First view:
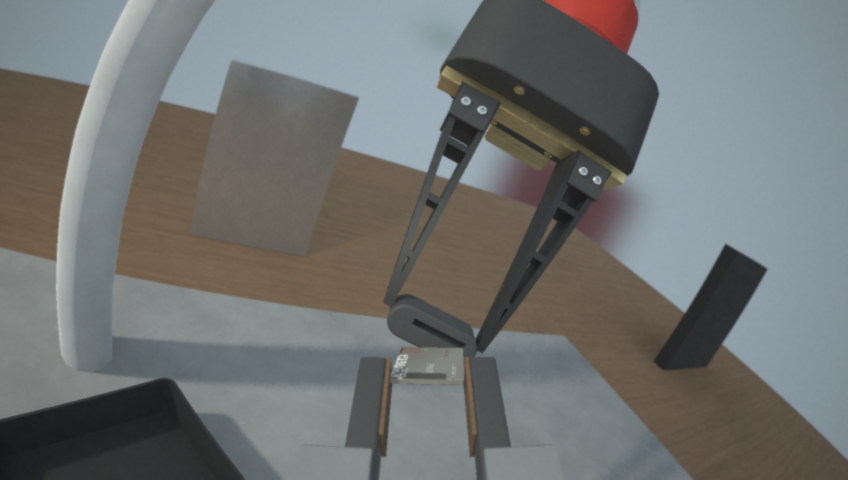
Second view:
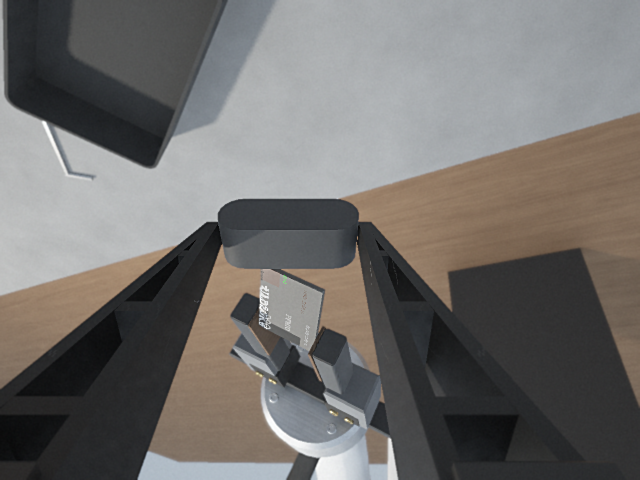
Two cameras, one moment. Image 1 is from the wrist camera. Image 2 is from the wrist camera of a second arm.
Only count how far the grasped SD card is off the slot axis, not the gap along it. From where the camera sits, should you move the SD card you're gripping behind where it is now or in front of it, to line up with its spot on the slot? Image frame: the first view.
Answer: In front
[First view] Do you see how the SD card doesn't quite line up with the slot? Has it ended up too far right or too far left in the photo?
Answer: It's ended up too far left.
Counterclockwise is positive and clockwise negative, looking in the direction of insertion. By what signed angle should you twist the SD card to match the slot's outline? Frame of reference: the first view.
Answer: -29°
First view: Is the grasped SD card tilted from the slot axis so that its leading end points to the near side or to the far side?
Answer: far side
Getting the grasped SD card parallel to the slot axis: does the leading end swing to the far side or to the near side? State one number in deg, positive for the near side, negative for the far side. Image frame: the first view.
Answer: 5
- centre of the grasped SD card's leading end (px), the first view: (432, 349)
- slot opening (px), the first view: (439, 335)
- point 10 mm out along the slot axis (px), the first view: (440, 344)
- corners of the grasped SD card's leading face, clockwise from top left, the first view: (401, 346), (462, 347), (462, 352), (401, 351)
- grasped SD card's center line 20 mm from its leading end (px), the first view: (429, 368)
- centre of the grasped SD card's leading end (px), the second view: (292, 276)
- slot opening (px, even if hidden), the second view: (297, 258)
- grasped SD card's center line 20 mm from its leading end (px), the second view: (288, 316)
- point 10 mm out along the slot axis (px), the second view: (298, 280)
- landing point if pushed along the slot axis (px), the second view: (291, 251)
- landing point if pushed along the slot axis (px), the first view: (431, 338)
